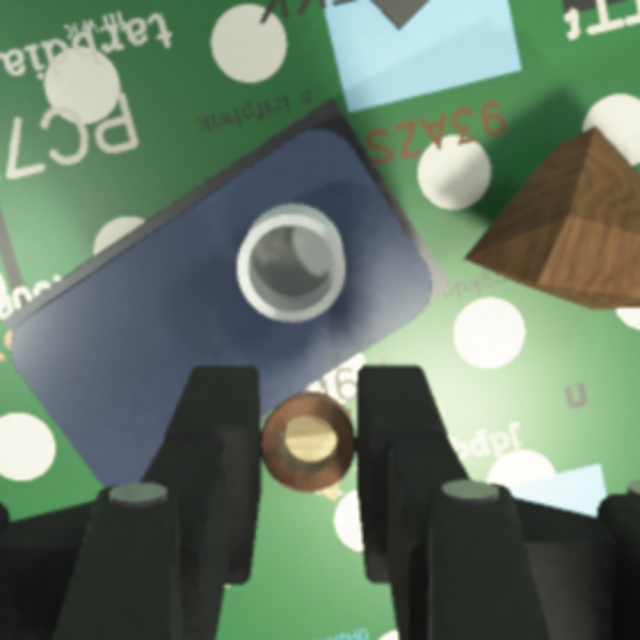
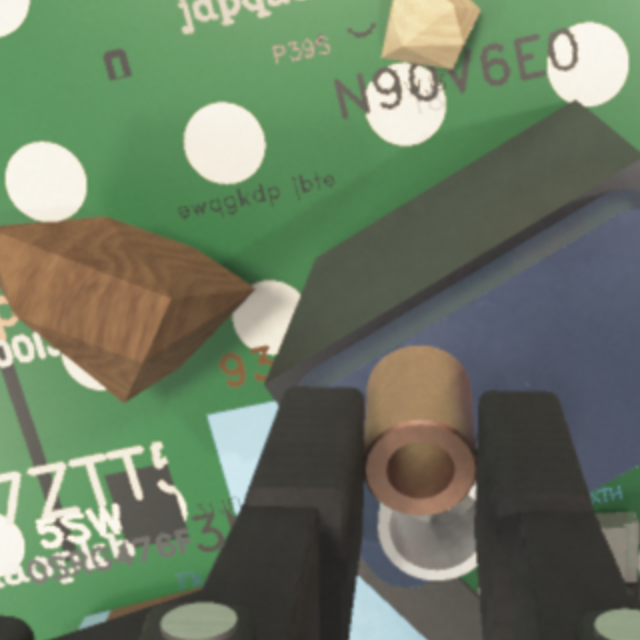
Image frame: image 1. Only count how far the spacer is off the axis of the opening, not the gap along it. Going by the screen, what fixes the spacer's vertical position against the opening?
Bring it higher
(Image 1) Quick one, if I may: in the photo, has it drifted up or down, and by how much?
Down, 21 mm
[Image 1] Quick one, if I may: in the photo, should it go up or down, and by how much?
Up, 21 mm
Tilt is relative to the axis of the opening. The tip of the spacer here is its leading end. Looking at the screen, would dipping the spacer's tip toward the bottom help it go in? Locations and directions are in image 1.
No
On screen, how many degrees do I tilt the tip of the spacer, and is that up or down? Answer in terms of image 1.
11°, up
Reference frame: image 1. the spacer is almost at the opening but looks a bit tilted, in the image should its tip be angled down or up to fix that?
its tip should be angled up.
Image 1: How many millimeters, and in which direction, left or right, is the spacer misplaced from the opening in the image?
3 mm, right
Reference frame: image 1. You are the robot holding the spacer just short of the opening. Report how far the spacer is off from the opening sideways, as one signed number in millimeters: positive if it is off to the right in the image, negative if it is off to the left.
+3 mm
